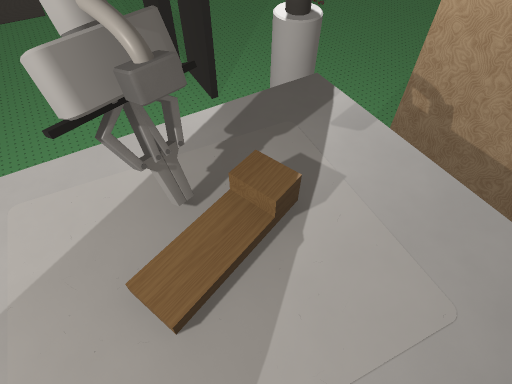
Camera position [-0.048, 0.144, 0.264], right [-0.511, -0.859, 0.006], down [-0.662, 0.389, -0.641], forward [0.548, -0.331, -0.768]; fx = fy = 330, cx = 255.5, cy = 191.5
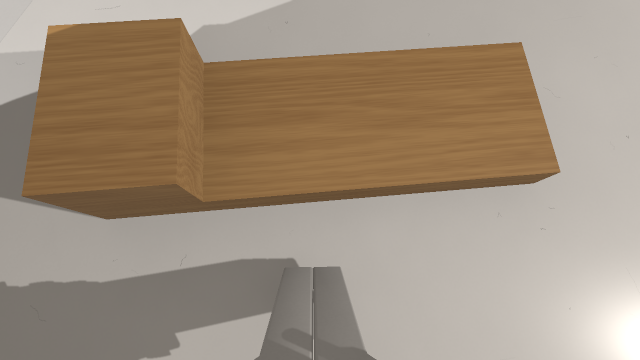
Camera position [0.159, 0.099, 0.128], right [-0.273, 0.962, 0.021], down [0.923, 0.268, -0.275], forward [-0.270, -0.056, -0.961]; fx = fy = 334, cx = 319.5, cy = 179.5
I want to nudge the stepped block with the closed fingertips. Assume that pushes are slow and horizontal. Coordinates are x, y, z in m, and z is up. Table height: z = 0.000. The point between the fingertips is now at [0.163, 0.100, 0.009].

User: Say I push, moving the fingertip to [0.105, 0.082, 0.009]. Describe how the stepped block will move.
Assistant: It slides, and turns counterclockwise by about 10° (seen from above).
